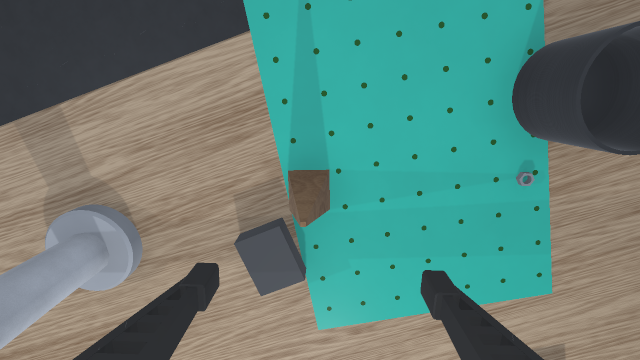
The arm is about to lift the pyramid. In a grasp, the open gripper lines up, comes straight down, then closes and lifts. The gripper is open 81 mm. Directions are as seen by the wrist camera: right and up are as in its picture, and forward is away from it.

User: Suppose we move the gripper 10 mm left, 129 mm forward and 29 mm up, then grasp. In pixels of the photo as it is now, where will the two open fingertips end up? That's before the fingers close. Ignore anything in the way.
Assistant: (256, 192) and (359, 195)

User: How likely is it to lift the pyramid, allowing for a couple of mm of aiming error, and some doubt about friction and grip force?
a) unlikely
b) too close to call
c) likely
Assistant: a

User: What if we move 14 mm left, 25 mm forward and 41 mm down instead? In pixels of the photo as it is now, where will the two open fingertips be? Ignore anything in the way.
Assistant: (206, 344) and (375, 350)

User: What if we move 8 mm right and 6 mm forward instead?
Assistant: (242, 270) and (435, 277)
